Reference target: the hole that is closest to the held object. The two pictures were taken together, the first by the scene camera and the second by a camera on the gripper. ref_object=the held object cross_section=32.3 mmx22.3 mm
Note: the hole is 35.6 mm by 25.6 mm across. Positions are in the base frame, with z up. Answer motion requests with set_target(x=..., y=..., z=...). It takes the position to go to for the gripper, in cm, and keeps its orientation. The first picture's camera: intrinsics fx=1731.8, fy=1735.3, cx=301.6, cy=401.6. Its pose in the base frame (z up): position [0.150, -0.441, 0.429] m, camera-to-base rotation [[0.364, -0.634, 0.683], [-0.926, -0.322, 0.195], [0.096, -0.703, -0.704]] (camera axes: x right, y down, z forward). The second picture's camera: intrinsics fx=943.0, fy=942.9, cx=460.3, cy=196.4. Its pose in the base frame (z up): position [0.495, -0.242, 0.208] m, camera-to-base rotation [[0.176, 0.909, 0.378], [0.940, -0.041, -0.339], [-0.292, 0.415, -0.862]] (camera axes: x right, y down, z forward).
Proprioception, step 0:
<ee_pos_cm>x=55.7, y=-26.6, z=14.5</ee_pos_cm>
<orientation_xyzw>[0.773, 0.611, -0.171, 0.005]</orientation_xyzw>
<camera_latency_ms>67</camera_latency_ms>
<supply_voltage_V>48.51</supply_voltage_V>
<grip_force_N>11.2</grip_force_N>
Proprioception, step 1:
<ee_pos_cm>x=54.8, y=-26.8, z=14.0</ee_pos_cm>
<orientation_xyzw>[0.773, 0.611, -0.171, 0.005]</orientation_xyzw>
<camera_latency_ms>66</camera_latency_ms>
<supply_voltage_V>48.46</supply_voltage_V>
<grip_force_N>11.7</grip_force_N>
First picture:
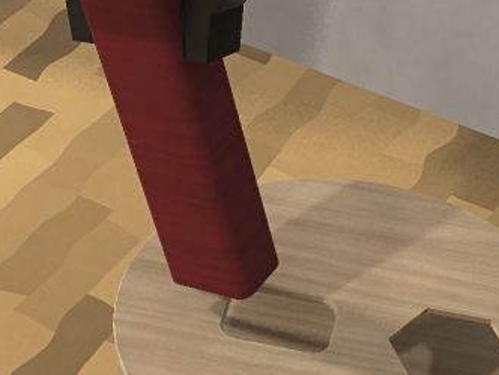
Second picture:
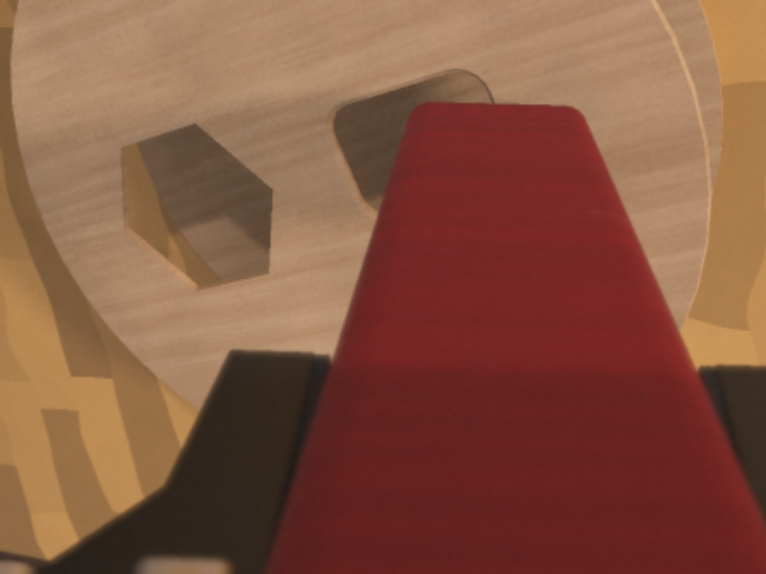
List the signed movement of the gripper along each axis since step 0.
x=-0.9, y=-0.2, z=-0.5
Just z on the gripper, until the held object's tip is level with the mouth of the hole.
set_target(x=54.8, y=-26.8, z=12.6)
